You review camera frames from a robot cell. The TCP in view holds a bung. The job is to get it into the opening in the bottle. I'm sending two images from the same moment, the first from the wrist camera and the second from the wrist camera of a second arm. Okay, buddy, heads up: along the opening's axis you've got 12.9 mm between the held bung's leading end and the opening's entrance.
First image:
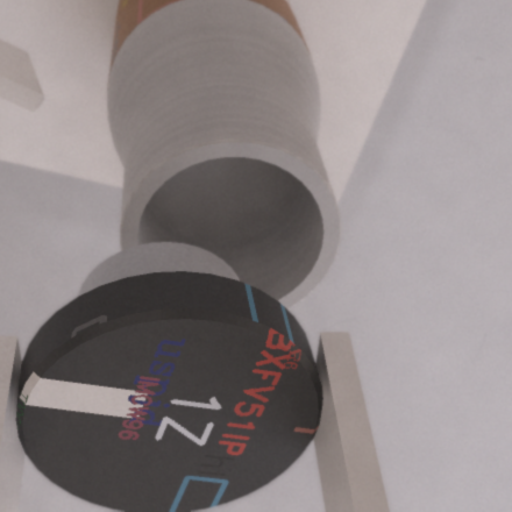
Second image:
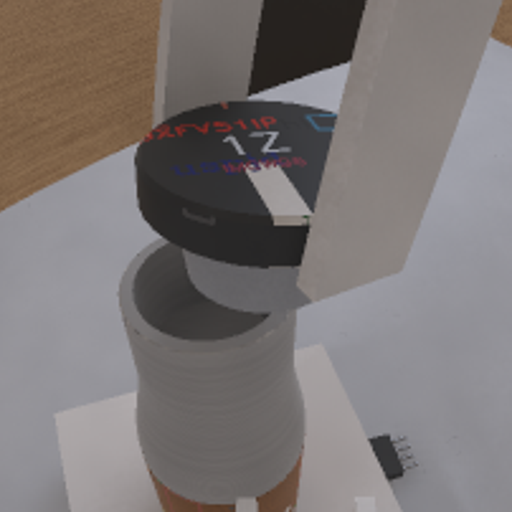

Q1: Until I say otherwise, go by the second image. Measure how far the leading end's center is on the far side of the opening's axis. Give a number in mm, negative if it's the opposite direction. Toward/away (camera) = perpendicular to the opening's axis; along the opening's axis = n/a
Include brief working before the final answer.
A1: The second image: leading end at (261,263), opening at (207,282)
The first image: leading end at (160,307), opening at (230,239)
Let g be the gap along the axis, d the offset away from the second image's camera, and s the offset to the right in the second image
s ≈ 11.3 mm
In the second image it looks 2.7 mm out along the axis: 0.71 g + 0.71 d - 0.04 s = 2.7
In the first image it looks -13.5 mm across the axis (right is positive): 0.79 d - 0.61 s = -13.5
Solving: g = 12.8 mm, d = -8.4 mm
=> -8.4
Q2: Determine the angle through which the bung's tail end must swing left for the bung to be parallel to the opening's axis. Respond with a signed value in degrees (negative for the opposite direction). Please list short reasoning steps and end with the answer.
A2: Leading end at (261,263)
20 mm back along its center line: (267,175)
If it were straight, that would be at (262,182)
The difference has a component of 6.0 px right
At about 5.7 px/mm, that's 6.0 / 5.7 = 1.1 mm
Its tail end leans asin(1.1 / 20) = 3° that way, so its leading end points left
=> 3
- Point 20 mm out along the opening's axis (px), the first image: (239,306)
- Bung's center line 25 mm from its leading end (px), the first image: (171,422)
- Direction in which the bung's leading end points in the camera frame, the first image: [-0.07, -0.59, 0.81]
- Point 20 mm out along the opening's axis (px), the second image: (202,211)
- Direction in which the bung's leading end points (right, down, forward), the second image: [-0.10, 0.63, 0.77]
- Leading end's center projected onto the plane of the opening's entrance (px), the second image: (260,307)
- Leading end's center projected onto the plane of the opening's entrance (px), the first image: (160,264)
